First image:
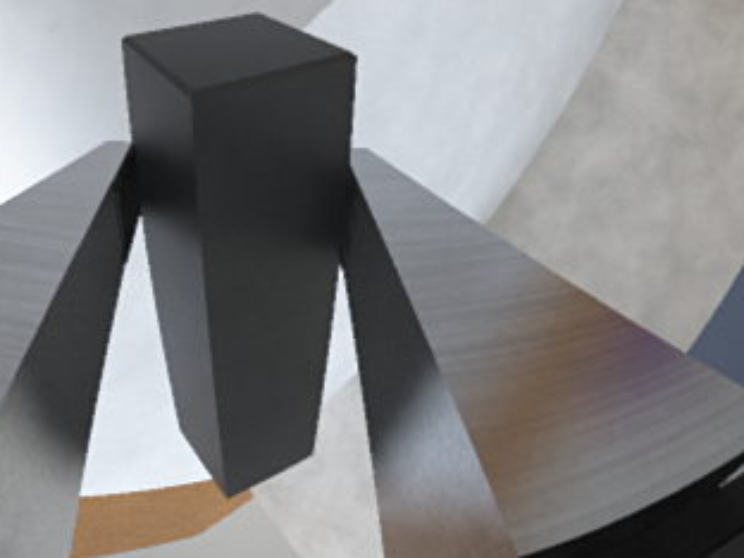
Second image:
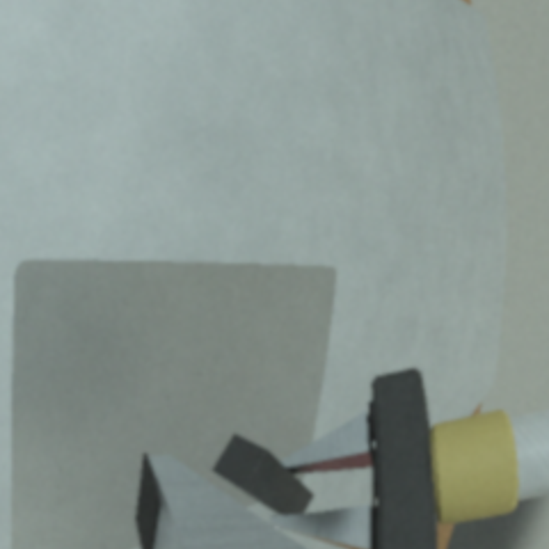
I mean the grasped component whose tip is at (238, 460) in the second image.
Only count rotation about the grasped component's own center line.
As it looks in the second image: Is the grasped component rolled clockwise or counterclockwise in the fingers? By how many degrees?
clockwise, 31°
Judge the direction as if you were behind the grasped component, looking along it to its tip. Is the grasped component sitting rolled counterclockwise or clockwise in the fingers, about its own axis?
counterclockwise
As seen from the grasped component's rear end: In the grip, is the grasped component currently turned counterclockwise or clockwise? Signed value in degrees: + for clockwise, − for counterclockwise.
-31
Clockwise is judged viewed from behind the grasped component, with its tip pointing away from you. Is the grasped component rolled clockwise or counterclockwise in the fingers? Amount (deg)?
counterclockwise, 31°
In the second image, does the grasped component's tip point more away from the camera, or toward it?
toward
